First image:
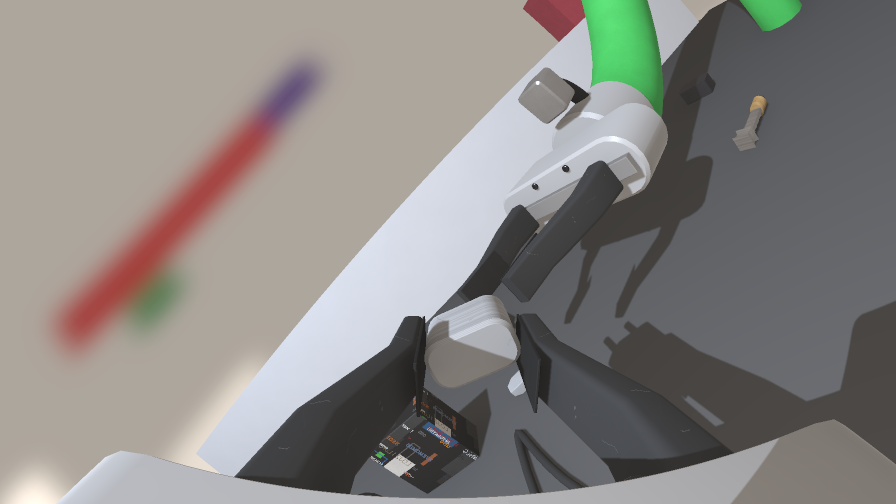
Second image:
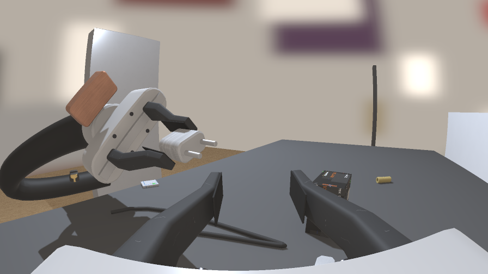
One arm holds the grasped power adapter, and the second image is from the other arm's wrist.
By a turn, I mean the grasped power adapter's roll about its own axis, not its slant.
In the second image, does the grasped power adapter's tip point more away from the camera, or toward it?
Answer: Toward
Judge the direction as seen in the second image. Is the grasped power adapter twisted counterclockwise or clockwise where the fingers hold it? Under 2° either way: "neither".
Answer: Clockwise
